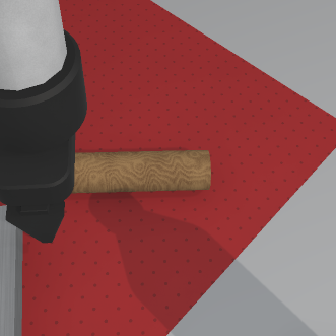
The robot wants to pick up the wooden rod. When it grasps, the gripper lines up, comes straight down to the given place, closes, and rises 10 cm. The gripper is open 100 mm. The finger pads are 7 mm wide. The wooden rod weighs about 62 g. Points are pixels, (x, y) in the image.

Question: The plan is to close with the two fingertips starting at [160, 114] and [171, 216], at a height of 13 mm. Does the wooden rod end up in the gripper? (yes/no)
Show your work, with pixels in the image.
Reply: Way in: clear.
The fingers overlap it by 19 mm from their tips.
Width at the pads: 32 mm
Once gripped, the pads press on it head-on.
Weight: about 62 g
Center of mass: [128, 171], 30 mm horizontally from the middle of where it's gripped
The pads can hold that.
Answer: yes
